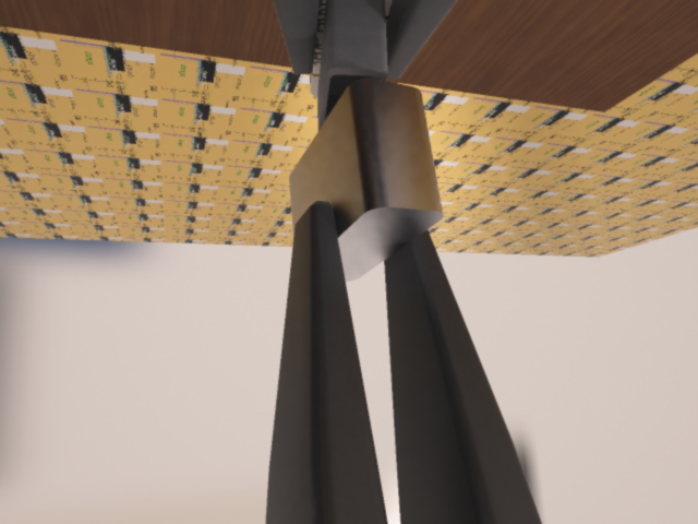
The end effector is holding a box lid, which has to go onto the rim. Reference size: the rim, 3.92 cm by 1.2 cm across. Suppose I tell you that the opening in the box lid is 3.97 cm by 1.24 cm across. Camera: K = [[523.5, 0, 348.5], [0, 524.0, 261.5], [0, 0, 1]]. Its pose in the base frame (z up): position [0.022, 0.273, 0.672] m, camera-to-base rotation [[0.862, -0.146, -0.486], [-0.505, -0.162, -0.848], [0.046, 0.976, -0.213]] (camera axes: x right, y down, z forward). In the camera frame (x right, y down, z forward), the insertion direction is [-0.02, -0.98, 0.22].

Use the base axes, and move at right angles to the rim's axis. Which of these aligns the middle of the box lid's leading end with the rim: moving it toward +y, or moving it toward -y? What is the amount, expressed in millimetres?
0 mm

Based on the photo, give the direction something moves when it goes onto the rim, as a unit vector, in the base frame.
[0.02, -0.02, -1.00]

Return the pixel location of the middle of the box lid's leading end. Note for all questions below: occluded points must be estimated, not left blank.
(347, 140)

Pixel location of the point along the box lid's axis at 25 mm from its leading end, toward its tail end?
(360, 243)

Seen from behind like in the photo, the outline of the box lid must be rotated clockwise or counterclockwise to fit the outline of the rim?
counterclockwise

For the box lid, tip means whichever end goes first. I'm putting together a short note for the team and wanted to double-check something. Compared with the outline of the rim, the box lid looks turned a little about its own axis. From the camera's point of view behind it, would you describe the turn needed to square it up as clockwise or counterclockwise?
Counterclockwise

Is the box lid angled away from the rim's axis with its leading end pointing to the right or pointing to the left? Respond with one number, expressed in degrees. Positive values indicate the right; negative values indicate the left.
-5

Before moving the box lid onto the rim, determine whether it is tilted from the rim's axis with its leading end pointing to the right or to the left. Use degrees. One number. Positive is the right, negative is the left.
-5

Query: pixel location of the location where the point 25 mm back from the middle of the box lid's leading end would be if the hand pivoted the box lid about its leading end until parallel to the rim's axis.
(349, 247)

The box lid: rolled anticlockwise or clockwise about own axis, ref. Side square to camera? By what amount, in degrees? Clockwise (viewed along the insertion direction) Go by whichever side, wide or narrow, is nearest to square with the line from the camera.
Clockwise, 28°

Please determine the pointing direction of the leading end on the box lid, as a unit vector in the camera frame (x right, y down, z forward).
[-0.11, -0.94, 0.31]

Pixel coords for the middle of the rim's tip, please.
(347, 118)

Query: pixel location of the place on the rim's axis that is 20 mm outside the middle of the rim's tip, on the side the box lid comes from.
(349, 201)

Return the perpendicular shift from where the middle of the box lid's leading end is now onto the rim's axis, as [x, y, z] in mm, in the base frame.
[0.1, 0.0, 0.0]

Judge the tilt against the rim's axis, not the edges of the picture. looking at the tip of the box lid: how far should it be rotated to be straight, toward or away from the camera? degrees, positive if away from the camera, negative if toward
-5°

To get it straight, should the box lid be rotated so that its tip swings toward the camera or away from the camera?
Toward the camera

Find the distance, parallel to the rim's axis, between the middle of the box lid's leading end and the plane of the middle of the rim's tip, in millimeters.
6 mm

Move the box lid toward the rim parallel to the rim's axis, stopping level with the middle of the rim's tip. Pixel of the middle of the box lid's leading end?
(347, 118)

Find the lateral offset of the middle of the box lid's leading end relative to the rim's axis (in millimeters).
0 mm
